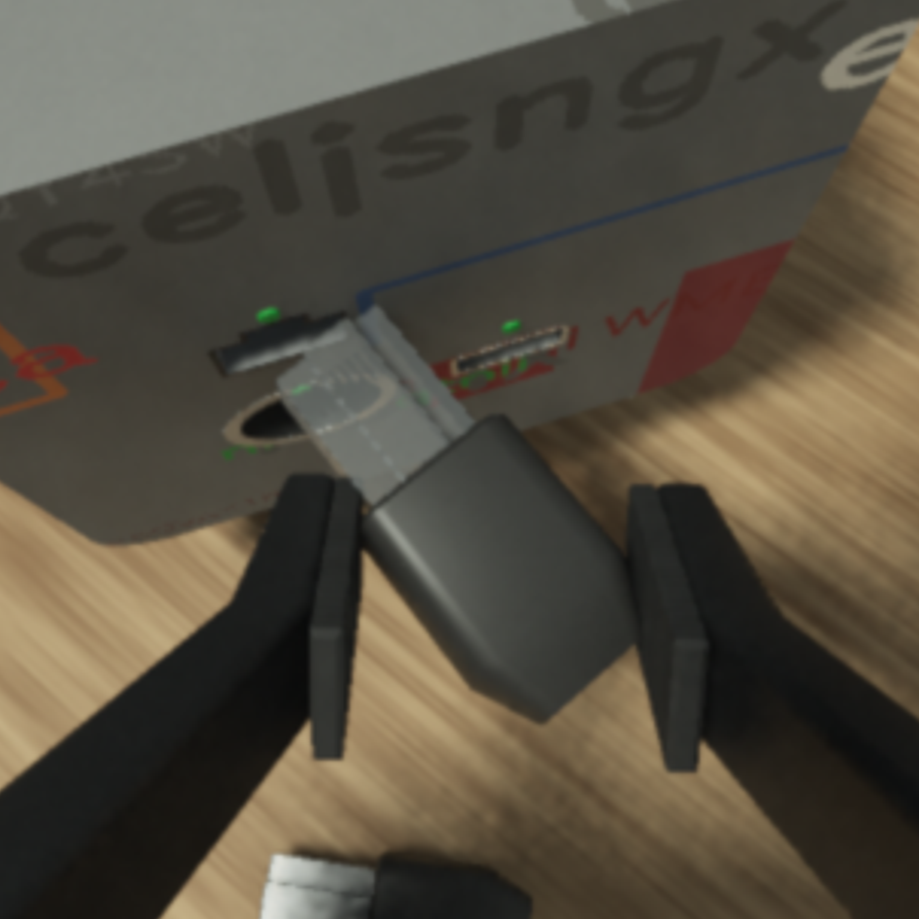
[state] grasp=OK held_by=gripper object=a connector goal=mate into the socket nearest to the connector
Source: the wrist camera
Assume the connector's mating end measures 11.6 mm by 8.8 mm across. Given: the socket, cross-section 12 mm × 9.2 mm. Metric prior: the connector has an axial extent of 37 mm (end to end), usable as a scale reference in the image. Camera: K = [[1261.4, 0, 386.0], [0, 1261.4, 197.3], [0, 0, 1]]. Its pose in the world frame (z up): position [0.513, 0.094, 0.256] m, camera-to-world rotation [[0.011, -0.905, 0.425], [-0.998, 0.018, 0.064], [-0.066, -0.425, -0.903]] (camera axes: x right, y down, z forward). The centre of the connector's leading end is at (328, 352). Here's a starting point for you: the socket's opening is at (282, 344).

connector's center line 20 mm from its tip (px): (464, 522)
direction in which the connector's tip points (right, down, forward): [-0.62, -0.70, 0.36]
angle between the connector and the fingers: 60 degrees
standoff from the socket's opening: 2.2 mm
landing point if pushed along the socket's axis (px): (321, 331)
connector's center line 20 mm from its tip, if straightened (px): (388, 563)
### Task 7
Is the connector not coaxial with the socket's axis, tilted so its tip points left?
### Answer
yes
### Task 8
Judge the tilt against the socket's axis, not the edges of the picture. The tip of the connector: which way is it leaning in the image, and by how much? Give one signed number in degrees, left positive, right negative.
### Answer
22°
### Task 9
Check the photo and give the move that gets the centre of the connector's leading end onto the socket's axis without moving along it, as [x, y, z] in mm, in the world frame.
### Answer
[-1.2, 3.8, -0.3]
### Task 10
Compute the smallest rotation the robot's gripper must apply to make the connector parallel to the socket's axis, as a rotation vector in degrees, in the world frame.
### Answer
[0, 1, -22]
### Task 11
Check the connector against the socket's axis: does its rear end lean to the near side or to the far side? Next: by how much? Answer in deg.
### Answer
0 degrees
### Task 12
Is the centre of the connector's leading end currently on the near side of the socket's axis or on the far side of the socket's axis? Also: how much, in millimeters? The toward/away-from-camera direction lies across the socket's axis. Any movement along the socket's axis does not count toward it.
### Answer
0.4 mm to the near side
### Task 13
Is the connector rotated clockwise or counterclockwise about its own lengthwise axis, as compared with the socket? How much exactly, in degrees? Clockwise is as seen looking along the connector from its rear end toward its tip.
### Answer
2 degrees clockwise
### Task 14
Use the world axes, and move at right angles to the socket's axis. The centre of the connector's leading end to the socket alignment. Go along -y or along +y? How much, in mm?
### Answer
3.8 mm +y
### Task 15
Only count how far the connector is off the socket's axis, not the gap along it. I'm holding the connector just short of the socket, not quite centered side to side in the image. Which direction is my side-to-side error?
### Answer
Rightward.
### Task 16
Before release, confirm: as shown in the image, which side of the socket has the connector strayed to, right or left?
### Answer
Right
